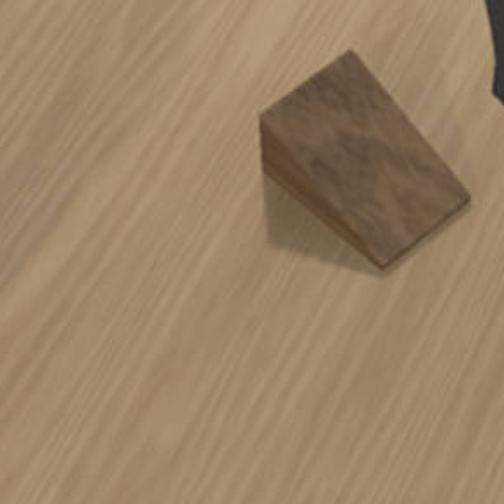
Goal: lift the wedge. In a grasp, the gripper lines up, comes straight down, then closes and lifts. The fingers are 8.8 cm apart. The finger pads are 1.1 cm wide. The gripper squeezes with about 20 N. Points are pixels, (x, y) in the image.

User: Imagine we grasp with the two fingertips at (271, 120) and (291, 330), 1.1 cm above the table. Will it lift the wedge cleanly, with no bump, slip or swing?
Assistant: No
